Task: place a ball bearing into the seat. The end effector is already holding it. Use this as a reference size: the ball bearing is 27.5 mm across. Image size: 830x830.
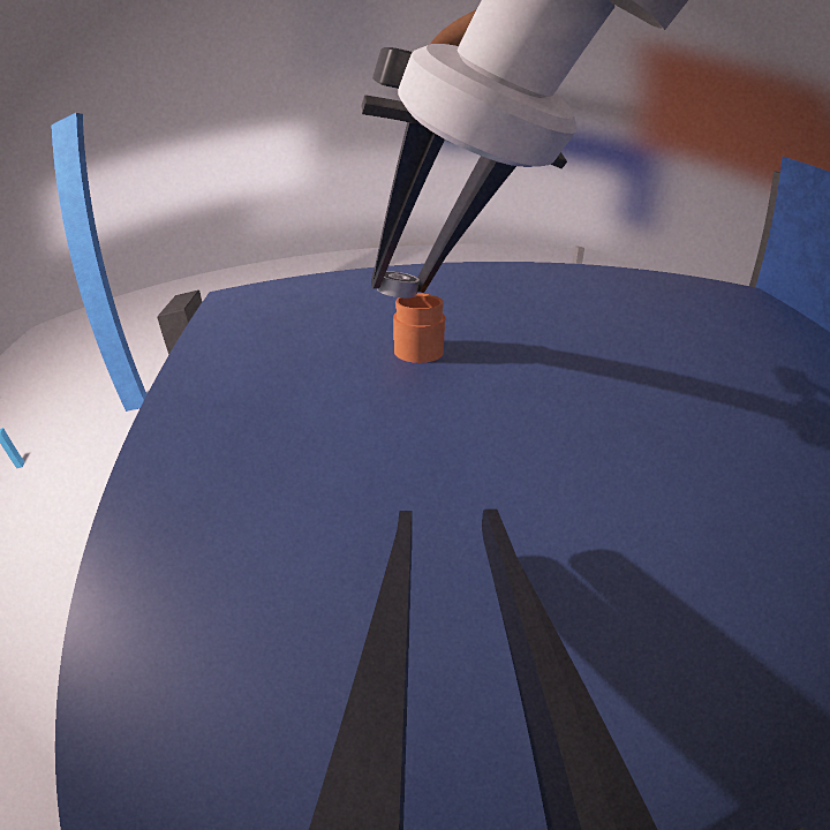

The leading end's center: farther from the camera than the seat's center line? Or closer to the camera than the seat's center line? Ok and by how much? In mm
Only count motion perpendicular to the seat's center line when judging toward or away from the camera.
Hard to tell from this view: somewhere between 5 mm closer and 6 mm farther. A closer look or another angle would help.

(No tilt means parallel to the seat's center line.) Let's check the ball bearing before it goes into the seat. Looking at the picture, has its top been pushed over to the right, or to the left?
Right

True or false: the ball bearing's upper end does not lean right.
false

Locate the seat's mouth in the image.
[419, 300]

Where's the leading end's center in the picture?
[396, 291]

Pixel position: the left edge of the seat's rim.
[399, 300]

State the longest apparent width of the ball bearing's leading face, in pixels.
40 px

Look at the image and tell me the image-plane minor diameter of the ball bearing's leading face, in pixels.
11 px

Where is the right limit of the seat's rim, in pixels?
[439, 301]

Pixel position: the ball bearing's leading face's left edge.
[376, 288]

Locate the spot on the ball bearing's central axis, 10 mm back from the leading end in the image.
[399, 277]

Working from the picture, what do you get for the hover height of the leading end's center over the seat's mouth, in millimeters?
7 mm

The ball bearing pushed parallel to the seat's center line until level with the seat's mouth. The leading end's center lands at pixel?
[396, 301]

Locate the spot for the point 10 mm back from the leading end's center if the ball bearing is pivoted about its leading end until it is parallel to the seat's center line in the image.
[396, 277]
